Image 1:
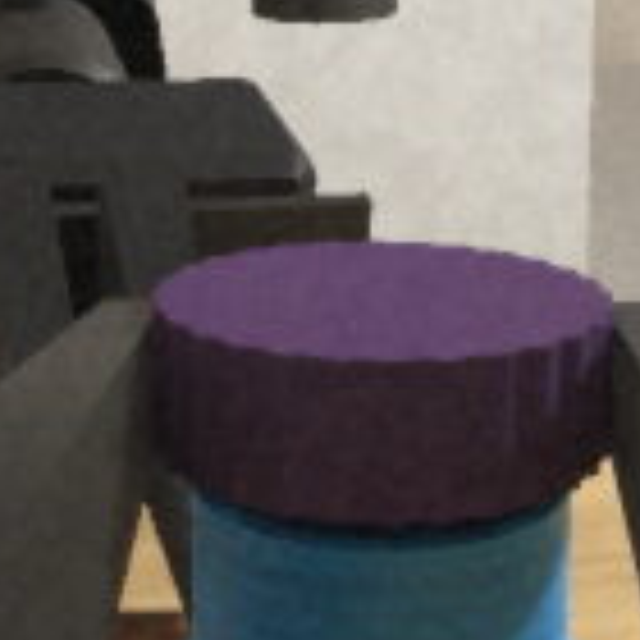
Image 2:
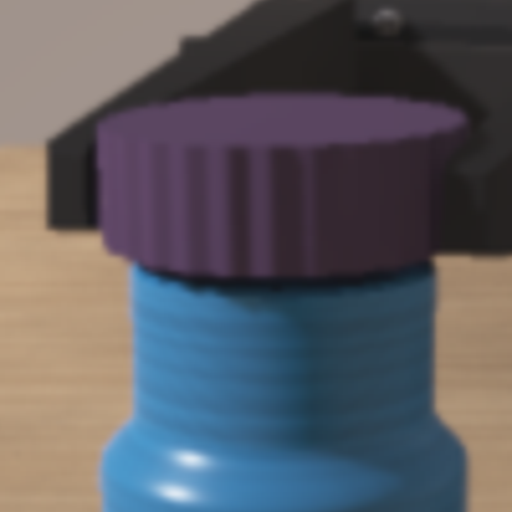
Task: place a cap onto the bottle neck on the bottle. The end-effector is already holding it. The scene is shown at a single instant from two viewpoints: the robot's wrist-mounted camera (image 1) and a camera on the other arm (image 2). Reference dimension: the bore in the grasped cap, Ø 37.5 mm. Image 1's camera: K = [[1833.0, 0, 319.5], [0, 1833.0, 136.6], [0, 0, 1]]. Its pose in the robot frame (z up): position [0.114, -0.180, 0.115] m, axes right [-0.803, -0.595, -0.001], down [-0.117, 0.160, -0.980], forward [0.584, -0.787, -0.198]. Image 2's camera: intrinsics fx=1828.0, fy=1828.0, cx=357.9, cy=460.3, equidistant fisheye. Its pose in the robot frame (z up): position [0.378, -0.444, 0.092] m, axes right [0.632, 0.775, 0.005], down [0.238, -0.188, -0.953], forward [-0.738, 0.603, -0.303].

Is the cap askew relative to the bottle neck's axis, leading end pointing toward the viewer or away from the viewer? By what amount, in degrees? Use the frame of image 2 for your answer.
Away, 1 deg

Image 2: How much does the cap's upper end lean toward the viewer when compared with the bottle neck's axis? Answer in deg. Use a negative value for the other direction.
1

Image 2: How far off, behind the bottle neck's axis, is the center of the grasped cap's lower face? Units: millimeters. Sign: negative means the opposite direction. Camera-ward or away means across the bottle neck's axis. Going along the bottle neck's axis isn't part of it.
0.1

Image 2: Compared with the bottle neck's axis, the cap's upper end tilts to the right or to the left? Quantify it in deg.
Left, 1 deg

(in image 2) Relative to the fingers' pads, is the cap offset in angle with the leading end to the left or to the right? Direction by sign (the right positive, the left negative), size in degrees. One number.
1
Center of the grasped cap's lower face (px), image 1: (380, 437)
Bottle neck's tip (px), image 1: (380, 464)
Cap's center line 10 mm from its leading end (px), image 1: (381, 336)
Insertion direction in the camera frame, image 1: [0.00, 0.98, 0.20]
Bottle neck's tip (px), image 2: (283, 259)
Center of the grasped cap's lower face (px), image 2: (284, 236)
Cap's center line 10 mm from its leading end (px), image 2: (283, 153)
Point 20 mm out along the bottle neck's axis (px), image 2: (283, 91)
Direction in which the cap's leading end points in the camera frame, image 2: [0.01, 0.95, 0.32]
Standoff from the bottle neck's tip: 2.7 mm
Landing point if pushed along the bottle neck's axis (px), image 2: (284, 259)
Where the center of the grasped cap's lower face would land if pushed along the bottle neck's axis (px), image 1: (380, 464)
